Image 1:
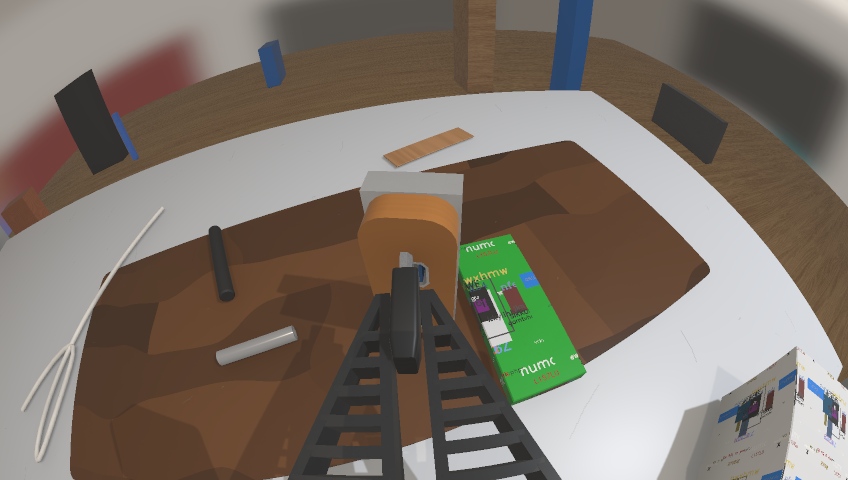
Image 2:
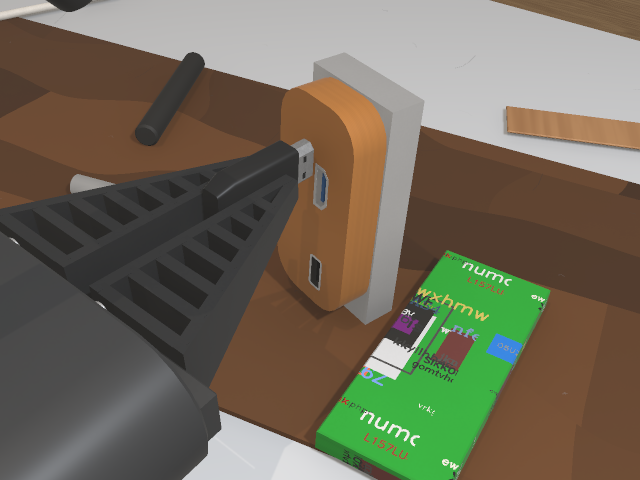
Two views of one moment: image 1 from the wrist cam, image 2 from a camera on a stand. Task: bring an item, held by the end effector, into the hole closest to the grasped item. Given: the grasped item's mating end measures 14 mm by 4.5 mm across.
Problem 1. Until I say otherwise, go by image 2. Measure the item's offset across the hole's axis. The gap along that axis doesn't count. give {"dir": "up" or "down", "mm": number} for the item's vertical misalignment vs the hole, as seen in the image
{"dir": "up", "mm": 10}
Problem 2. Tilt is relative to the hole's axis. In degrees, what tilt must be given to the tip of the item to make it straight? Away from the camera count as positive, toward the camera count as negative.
-6°
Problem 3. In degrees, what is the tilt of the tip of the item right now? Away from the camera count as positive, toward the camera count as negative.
+6°
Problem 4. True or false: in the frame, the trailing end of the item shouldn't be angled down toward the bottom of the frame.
True
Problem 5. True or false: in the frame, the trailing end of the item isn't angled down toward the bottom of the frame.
False
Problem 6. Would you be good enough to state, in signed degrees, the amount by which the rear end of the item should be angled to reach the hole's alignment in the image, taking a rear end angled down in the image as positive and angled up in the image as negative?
-6°
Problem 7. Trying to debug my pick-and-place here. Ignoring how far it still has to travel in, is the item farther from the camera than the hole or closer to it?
Closer
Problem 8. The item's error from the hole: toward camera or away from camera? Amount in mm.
Toward camera, 4 mm.
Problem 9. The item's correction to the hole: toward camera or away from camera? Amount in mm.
Away from camera, 4 mm.
